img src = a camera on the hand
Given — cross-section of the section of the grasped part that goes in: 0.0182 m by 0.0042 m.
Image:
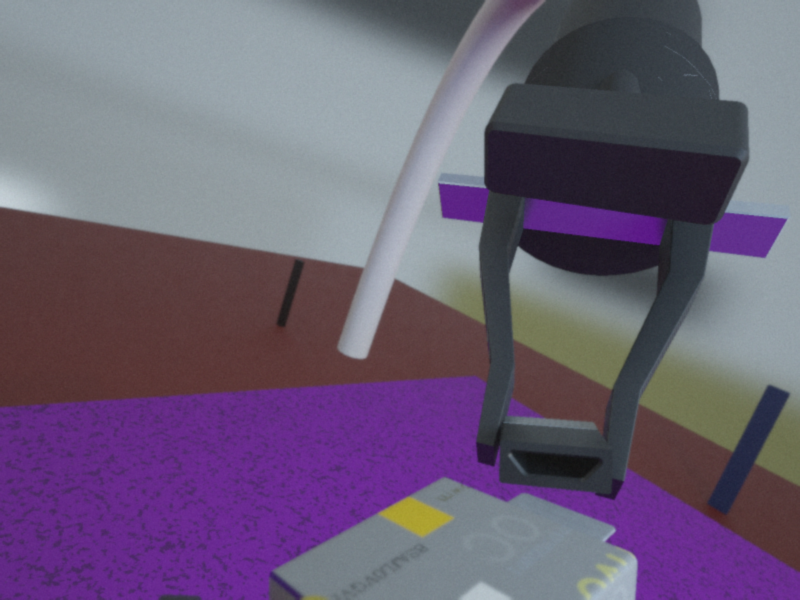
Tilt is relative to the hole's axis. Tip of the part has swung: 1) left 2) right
2
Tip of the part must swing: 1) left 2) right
1
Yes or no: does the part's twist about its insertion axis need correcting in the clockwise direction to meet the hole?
No
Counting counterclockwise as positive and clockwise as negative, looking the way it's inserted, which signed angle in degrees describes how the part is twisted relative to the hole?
-2°
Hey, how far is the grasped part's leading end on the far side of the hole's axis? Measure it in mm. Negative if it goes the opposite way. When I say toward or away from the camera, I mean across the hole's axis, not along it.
4
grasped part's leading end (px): [566, 519]
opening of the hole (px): [554, 466]
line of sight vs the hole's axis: 18°
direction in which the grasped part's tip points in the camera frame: [0.69, -0.04, 0.73]
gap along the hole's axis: 17 mm
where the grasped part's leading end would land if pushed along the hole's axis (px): [558, 485]
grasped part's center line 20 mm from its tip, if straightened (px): [580, 577]
